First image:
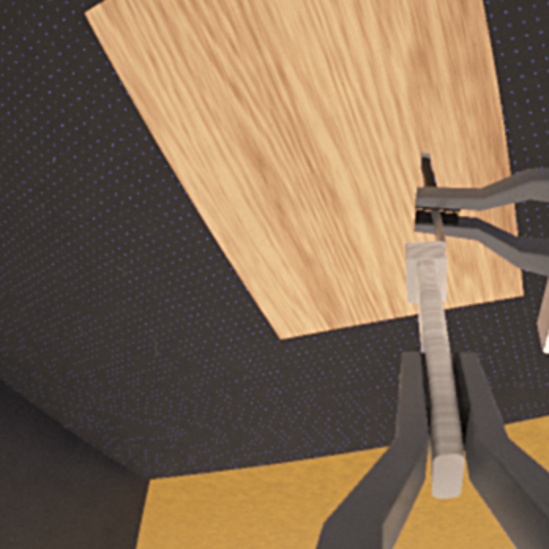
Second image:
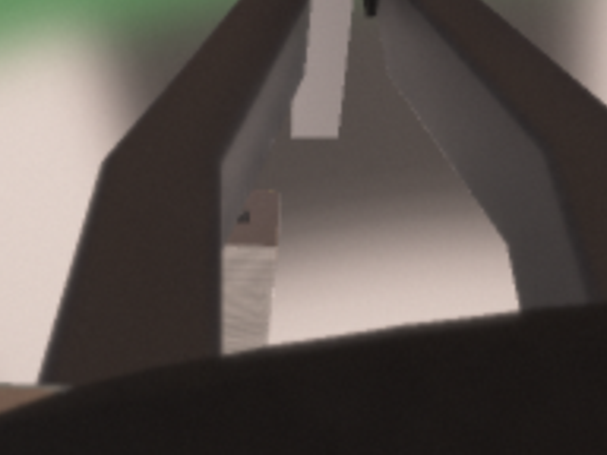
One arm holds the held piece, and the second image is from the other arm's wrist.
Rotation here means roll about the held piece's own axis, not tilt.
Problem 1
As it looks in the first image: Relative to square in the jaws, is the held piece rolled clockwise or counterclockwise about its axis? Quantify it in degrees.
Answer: Counterclockwise, 4°
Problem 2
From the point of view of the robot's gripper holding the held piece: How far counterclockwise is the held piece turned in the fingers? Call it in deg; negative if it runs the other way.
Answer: 4
